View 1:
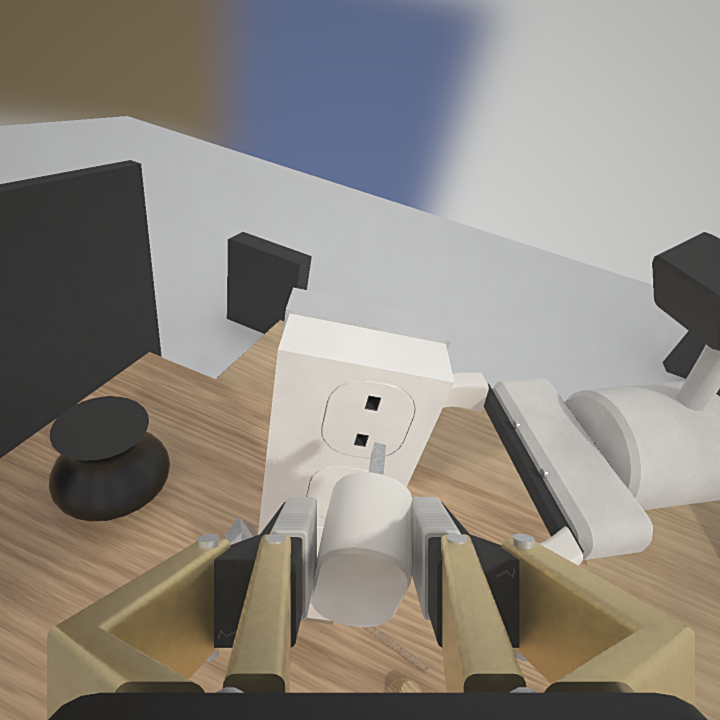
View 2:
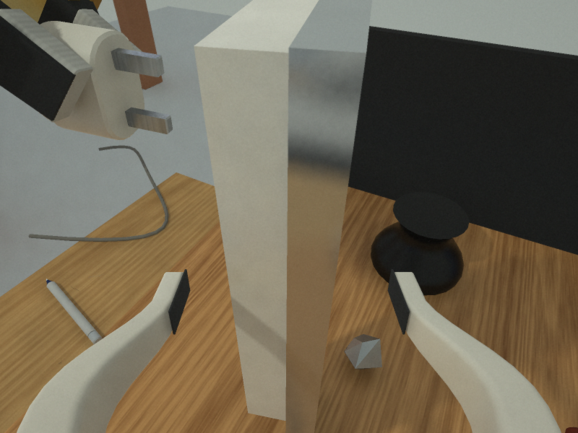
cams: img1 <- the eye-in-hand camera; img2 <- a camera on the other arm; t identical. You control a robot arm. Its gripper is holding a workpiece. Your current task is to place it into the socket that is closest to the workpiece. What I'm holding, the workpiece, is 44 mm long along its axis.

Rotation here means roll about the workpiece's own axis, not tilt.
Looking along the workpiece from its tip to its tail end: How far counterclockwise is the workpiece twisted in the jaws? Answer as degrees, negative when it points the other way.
11
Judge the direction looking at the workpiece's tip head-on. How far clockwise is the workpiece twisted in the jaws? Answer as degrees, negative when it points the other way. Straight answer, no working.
-11
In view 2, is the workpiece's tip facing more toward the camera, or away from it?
Toward
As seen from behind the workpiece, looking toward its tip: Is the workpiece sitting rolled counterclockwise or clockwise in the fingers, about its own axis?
Clockwise
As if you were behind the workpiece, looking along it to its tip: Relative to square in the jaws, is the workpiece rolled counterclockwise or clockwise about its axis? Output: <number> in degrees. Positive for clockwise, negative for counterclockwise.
11
